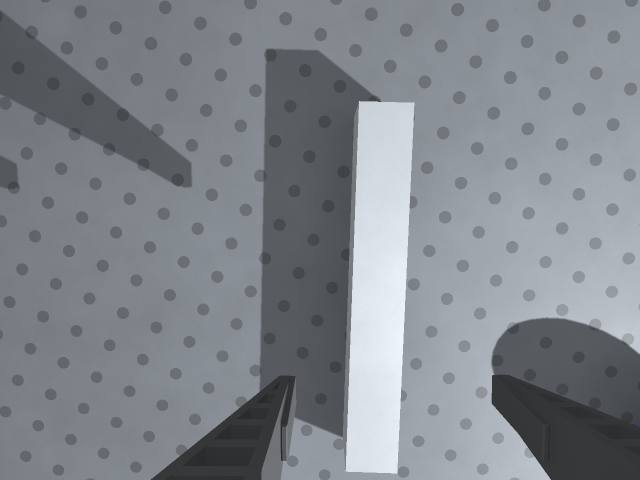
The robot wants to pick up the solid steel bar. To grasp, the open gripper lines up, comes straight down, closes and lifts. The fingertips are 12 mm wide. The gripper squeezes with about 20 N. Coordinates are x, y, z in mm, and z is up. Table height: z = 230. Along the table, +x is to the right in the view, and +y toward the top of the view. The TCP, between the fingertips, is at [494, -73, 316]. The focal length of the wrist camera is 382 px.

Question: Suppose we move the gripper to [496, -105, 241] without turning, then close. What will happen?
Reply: It swings in the fingers, since they grip too far from its center of mass.

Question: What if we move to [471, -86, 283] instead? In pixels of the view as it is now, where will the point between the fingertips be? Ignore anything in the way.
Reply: [332, 385]

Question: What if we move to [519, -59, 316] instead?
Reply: [458, 354]

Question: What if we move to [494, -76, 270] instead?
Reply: [377, 353]

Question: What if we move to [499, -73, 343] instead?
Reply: [425, 428]

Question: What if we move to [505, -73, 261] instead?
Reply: [395, 341]

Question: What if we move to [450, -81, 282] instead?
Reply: [288, 373]

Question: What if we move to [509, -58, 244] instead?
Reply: [397, 307]
